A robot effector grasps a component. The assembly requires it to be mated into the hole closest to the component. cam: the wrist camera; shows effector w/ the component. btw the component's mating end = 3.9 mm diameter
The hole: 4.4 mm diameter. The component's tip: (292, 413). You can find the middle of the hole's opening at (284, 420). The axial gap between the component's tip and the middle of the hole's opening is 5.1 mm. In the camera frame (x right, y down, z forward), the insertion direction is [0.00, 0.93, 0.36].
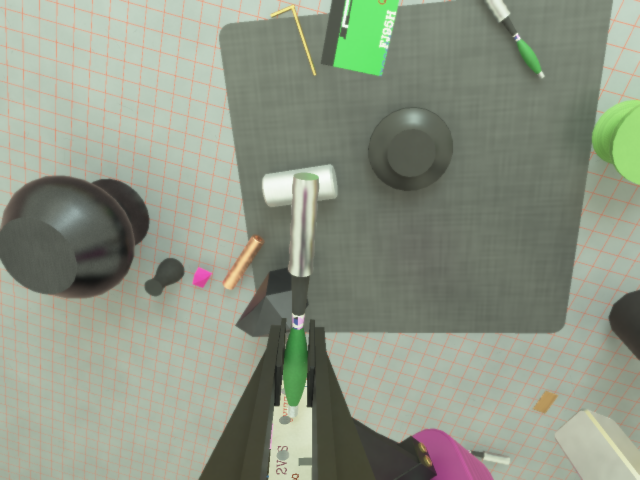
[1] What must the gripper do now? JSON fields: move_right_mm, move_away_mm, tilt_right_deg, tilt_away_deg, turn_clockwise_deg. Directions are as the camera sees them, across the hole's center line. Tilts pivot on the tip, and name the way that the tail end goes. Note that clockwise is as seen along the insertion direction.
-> {"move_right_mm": -3.0, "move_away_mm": 2.5, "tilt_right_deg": -4, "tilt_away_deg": 0, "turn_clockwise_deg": 0}
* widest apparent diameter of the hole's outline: 12 px
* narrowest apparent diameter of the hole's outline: 9 px
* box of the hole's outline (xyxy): [279, 415, 290, 424]
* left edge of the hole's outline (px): (278, 420)
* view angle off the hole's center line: 46°
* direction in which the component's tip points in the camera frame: [-0.07, 0.93, 0.35]
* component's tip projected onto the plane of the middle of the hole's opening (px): (293, 424)
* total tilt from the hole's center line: 4°
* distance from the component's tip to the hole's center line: 3.9 mm
